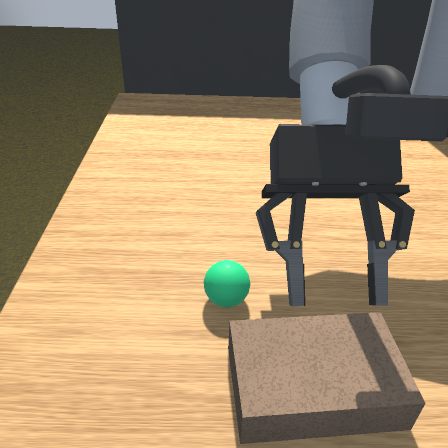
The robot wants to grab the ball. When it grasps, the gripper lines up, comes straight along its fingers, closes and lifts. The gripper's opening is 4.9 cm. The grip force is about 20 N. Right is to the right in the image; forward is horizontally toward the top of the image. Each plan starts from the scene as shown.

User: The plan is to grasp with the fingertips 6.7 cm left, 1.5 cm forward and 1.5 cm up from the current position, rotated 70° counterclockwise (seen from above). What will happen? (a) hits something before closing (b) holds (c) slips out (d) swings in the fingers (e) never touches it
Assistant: c

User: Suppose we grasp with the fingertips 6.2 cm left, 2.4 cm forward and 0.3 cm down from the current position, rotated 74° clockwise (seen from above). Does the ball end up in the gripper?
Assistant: No.

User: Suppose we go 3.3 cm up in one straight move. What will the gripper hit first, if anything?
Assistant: Nothing

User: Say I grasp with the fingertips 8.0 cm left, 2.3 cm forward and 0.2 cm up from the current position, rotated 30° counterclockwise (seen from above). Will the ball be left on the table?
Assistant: No

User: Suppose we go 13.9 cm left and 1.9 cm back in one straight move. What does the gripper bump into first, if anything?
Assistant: The ball

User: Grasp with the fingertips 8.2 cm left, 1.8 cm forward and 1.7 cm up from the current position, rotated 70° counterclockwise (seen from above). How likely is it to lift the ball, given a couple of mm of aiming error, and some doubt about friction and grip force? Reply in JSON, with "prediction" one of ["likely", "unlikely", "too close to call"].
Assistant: {"prediction": "unlikely"}

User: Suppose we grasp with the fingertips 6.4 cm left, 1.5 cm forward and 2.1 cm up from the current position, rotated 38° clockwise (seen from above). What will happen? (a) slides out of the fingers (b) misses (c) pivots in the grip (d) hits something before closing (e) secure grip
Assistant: b

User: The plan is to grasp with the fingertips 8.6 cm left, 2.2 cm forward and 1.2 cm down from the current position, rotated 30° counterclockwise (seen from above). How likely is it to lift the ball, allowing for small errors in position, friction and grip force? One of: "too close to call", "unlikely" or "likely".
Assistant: too close to call

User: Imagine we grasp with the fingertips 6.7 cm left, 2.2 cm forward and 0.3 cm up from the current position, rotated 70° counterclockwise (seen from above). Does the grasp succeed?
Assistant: Yes.

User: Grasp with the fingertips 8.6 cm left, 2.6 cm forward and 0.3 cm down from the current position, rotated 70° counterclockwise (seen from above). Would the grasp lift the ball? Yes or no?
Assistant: Yes

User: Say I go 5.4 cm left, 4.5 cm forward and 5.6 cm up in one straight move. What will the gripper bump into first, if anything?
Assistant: Nothing

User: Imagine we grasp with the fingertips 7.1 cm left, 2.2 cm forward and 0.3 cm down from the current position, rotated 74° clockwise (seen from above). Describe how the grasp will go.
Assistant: It's held firmly, and lifts cleanly.

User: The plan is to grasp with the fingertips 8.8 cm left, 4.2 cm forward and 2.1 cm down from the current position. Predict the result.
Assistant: A finger hits the table on the way in.
